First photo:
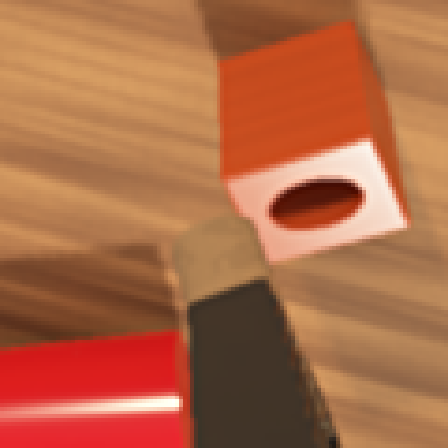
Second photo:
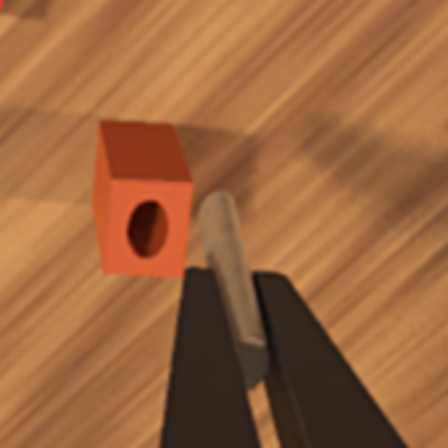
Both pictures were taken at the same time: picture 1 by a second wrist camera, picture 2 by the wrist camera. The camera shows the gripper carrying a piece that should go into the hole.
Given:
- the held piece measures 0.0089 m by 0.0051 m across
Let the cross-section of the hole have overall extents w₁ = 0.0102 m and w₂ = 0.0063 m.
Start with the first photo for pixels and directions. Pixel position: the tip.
(212, 237)
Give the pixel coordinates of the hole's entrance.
(316, 204)
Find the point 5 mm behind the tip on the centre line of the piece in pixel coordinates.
(222, 268)
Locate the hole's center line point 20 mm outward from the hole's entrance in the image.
(330, 333)
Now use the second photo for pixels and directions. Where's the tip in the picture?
(216, 214)
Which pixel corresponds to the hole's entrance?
(147, 229)
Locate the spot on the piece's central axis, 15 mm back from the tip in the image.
(231, 285)
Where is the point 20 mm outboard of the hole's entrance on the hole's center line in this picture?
(165, 299)
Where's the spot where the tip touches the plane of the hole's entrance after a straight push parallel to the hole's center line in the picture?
(204, 180)
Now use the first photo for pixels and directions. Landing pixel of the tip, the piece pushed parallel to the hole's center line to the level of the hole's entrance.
(210, 172)
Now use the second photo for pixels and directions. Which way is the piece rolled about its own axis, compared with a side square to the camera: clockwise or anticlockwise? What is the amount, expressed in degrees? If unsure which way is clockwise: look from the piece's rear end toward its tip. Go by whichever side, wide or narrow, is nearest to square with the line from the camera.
clockwise, 17°
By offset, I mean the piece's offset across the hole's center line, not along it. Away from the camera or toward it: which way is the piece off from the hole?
toward
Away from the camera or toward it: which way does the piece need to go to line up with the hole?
away
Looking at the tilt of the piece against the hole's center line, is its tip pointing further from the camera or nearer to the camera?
nearer
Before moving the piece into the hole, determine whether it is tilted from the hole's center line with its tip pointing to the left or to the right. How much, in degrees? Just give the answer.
right, 5°
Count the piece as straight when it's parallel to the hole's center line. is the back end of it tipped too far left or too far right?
left
